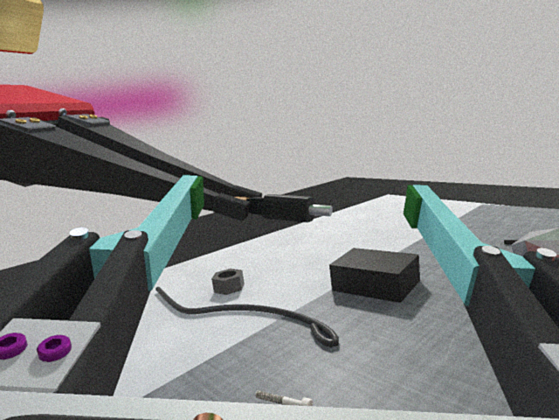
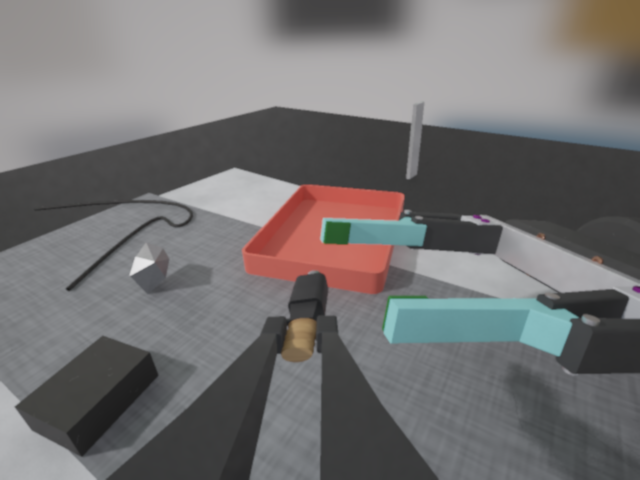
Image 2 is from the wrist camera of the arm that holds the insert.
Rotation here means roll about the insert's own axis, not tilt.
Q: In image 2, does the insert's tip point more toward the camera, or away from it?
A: away

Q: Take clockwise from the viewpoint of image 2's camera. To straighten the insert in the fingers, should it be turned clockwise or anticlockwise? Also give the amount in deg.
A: clockwise, 10.5°

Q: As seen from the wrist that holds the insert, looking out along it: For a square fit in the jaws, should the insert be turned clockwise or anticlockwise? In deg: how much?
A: clockwise, 10.5°
